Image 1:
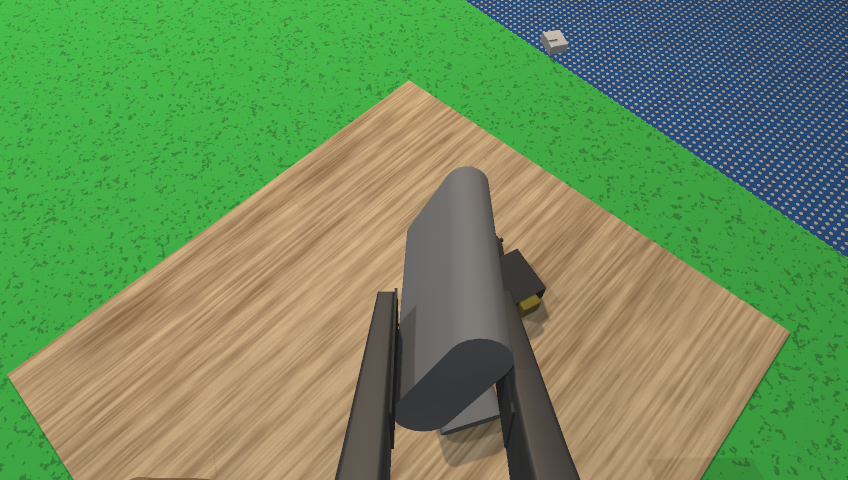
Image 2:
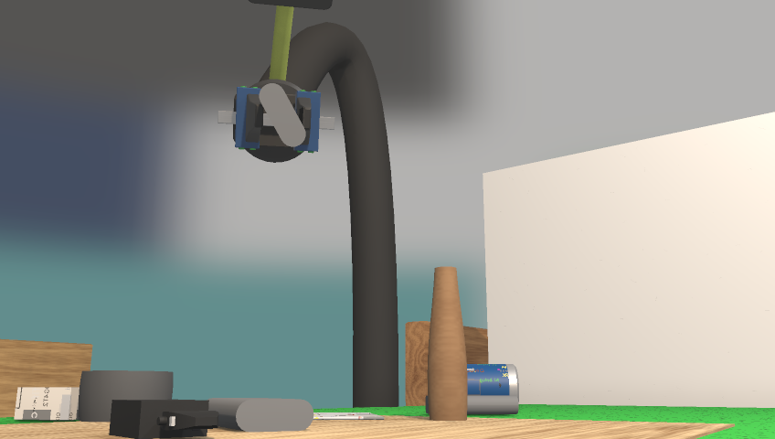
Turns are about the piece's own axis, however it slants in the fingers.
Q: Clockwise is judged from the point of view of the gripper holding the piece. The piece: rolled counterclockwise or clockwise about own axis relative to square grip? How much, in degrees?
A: 31° clockwise
